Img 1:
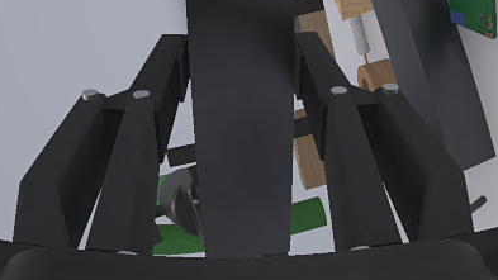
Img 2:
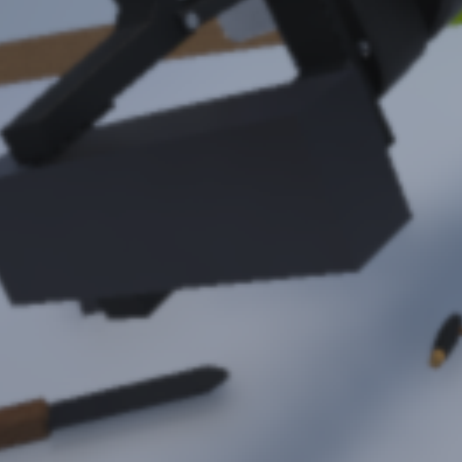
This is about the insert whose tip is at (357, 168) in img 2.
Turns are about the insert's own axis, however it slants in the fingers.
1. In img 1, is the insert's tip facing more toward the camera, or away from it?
away
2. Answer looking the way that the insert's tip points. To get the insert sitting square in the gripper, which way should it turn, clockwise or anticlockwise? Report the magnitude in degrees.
6° clockwise
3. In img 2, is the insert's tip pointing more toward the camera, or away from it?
toward
